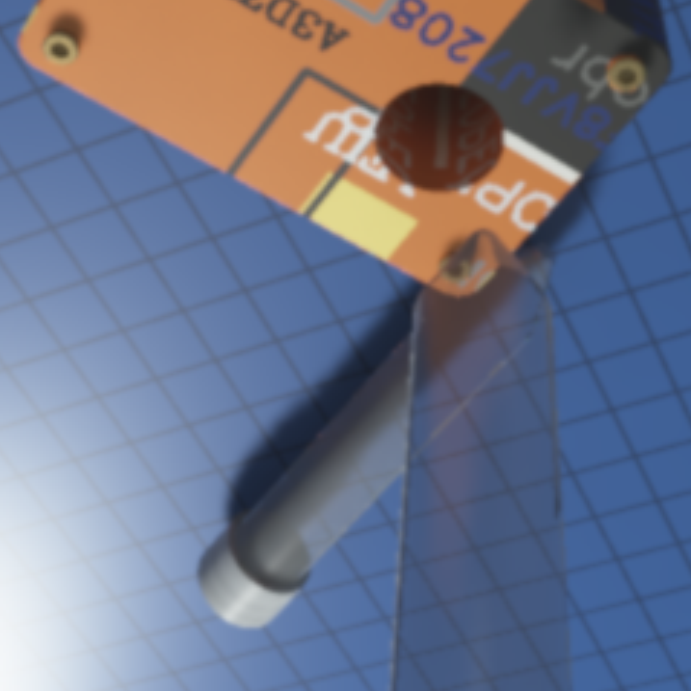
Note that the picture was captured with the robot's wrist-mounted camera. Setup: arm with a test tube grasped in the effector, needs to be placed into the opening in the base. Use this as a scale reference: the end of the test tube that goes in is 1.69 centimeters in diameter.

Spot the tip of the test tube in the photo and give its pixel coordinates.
[483, 241]

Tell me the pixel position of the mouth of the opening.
[439, 138]

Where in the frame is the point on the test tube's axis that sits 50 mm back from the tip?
[481, 538]

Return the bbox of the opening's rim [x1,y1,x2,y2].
[374, 82, 505, 192]

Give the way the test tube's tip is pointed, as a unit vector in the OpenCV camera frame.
[0.06, -0.52, 0.85]

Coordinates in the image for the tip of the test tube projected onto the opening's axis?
[436, 198]

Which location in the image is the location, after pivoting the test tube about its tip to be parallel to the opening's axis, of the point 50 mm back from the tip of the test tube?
[481, 538]

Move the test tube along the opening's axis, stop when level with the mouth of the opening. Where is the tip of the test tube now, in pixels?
[483, 180]

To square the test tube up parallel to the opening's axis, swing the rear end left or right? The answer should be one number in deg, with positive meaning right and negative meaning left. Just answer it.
0

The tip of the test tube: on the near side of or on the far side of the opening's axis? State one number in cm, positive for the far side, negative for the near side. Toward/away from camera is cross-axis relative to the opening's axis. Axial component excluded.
0.7
